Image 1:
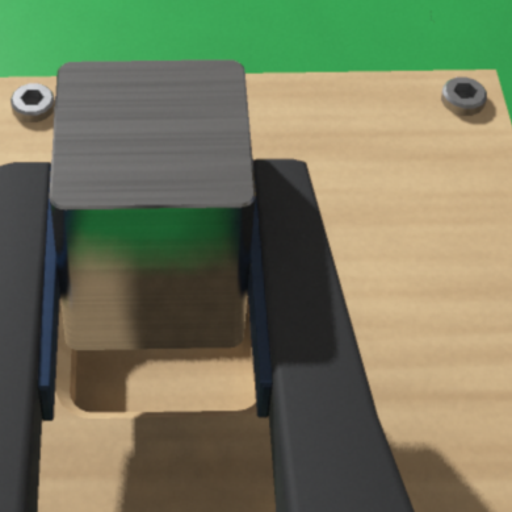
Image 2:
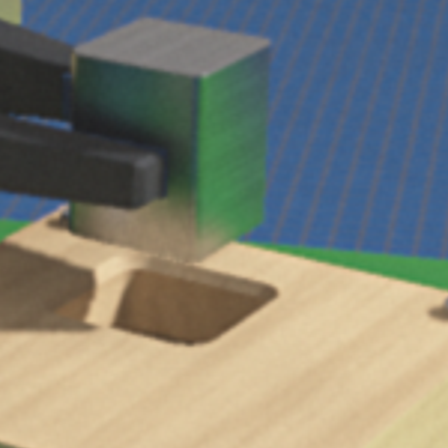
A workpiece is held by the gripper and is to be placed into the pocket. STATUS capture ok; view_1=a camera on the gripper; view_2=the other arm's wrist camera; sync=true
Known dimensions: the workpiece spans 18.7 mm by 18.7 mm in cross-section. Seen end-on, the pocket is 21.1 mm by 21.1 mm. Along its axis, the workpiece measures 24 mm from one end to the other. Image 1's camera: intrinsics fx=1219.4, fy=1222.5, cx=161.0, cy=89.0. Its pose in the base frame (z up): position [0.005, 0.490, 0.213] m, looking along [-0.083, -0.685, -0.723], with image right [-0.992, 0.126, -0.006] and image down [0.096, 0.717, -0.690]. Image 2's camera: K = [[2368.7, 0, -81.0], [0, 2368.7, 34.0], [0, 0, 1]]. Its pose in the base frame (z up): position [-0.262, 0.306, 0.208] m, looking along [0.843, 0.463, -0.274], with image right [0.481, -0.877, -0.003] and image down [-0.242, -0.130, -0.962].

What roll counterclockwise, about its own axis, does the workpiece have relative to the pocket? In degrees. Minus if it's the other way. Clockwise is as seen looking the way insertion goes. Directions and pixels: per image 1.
0
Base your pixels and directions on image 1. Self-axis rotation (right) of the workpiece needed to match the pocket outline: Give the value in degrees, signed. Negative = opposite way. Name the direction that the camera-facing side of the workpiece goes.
0
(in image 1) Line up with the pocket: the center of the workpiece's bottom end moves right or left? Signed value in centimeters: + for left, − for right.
-0.1
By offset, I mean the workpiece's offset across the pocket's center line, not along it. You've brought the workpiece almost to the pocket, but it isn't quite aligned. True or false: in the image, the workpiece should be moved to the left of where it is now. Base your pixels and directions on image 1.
False
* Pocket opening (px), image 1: (163, 321)
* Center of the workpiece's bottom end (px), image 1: (153, 275)
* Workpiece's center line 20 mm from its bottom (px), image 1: (152, 155)
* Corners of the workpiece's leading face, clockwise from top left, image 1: (70, 208), (234, 206), (244, 348), (64, 351)
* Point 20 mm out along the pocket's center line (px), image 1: (162, 212)
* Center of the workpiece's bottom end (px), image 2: (167, 227)
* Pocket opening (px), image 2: (161, 297)
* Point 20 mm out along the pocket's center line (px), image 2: (165, 147)
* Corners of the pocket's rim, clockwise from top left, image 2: (45, 305), (130, 255), (275, 289), (194, 344)
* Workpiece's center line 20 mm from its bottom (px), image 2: (171, 75)
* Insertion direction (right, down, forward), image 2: [0.00, 0.96, 0.27]
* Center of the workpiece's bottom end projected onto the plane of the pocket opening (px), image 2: (165, 295)
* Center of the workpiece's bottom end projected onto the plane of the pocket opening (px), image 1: (154, 321)
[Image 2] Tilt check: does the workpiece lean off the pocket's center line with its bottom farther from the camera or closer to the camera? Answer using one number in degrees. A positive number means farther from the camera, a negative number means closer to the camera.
0
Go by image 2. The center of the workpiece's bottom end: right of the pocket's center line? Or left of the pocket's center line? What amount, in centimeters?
0.0 cm
